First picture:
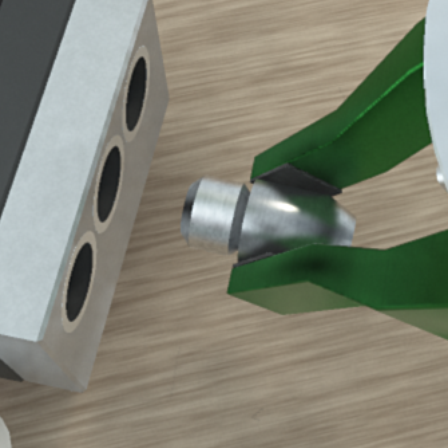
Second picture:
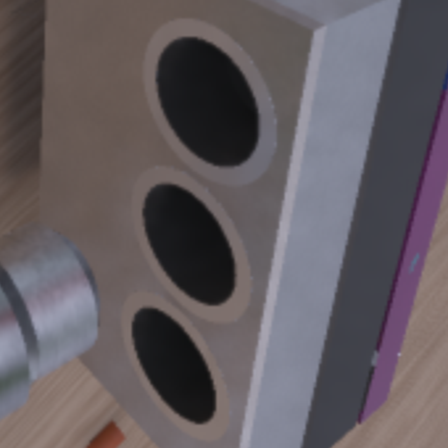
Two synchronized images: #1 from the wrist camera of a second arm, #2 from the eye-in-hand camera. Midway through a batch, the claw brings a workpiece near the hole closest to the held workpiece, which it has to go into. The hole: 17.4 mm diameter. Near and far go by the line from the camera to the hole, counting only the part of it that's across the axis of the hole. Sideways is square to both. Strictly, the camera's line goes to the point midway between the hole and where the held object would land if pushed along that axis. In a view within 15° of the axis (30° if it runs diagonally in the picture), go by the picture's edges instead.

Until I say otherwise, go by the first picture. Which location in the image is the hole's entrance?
[109, 184]
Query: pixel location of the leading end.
[187, 208]
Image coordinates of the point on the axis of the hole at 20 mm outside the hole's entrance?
[196, 201]
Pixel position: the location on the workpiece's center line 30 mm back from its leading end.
[316, 237]
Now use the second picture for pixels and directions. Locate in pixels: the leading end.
[70, 277]
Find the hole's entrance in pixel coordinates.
[187, 243]
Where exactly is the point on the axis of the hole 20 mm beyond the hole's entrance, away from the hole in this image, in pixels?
[76, 308]
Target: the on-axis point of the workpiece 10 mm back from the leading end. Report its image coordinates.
[8, 310]
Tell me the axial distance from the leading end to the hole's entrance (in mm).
18 mm
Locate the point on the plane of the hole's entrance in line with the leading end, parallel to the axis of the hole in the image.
[166, 223]
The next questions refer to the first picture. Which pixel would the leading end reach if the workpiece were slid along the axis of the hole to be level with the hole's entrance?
[111, 193]
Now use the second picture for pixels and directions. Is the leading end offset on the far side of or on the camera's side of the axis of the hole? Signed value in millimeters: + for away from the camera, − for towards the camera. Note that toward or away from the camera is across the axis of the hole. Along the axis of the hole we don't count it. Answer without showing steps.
2
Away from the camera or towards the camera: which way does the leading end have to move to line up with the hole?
Towards
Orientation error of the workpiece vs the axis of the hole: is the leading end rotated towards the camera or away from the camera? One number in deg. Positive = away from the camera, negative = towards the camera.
1
